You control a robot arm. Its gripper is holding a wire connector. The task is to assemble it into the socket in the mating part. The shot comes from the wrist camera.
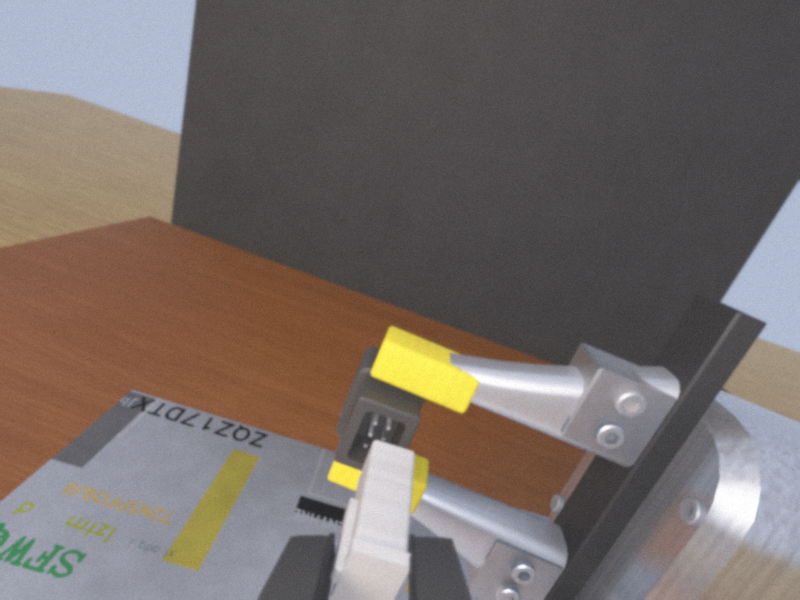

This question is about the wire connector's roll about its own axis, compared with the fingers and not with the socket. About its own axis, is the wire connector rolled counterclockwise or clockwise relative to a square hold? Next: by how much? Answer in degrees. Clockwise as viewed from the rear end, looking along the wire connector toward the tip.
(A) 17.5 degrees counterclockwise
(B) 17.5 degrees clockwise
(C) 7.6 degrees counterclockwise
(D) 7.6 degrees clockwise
B
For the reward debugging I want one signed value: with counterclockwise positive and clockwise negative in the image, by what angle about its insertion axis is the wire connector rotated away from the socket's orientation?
3.2°
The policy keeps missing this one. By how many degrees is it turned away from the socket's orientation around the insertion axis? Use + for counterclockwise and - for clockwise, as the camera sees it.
3.2°
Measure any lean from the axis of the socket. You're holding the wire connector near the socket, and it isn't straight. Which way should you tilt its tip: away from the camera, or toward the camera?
away
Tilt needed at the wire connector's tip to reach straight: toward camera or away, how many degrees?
Away, 8.4°
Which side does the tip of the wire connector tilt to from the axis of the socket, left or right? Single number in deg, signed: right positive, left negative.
+1.8
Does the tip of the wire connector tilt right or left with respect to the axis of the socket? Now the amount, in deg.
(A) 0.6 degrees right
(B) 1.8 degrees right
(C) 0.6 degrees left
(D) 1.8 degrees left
B
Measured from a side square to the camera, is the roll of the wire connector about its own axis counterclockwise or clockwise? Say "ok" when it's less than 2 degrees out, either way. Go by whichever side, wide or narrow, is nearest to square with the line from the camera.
Clockwise
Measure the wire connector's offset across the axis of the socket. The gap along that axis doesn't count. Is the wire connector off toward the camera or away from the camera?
away from the camera
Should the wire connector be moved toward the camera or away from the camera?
toward the camera
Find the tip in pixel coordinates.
(386, 466)
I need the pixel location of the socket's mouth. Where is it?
(376, 441)
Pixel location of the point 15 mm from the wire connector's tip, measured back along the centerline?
(375, 534)
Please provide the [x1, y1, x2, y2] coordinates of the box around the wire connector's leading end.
[357, 438, 416, 492]
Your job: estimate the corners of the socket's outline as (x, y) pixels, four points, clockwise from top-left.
(366, 409), (407, 424), (385, 471), (345, 457)
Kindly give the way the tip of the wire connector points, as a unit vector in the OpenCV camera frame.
[0.09, -0.42, 0.90]
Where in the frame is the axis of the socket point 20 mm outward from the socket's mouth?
(365, 513)
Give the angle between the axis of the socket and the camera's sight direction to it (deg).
35.3
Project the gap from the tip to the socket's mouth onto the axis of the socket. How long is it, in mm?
6.3 mm
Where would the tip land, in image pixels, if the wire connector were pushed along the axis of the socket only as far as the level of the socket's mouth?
(388, 446)
